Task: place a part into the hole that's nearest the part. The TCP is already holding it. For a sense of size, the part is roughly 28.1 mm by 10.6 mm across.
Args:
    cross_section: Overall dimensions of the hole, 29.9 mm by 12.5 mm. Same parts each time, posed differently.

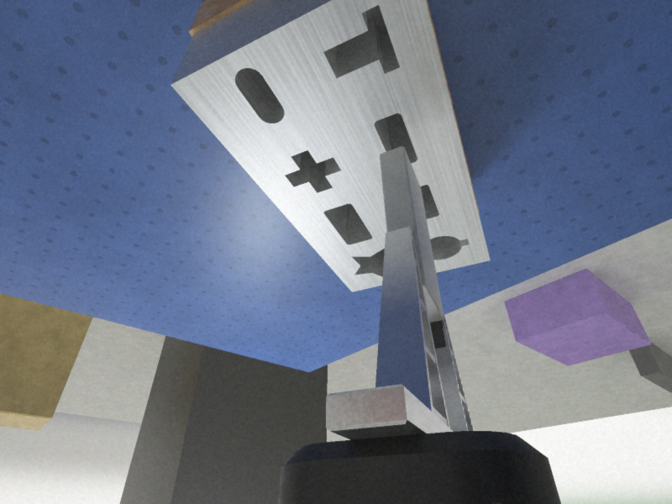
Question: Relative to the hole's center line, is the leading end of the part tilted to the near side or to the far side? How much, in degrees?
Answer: 0°
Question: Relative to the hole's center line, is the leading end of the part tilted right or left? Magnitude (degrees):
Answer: 0°
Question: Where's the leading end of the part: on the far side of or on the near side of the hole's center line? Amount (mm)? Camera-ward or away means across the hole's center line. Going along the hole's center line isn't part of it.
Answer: 0.0 mm
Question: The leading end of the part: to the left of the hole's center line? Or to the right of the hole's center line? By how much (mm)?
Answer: 0.0 mm
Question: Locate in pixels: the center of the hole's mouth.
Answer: (396, 142)
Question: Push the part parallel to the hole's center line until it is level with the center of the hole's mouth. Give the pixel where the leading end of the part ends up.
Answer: (396, 142)
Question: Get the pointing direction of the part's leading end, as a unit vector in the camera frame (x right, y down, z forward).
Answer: [0.00, -0.81, 0.58]

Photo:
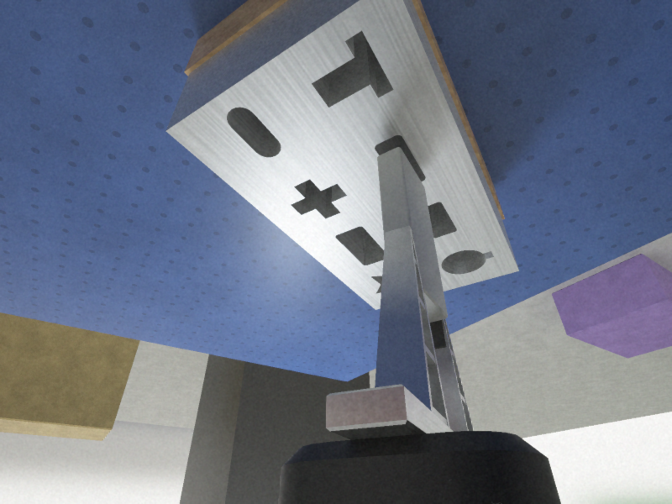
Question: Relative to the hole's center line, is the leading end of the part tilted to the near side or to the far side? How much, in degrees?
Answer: 0°
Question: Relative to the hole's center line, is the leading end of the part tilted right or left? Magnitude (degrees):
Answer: 0°
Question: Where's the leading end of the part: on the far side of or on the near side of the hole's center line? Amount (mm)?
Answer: 0.2 mm to the far side
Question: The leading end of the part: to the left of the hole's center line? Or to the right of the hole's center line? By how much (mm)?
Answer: 0.3 mm left
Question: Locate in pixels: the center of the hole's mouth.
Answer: (401, 163)
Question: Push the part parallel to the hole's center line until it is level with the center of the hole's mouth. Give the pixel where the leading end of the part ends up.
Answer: (400, 164)
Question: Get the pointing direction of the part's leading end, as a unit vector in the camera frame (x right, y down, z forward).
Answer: [0.01, -0.81, 0.58]
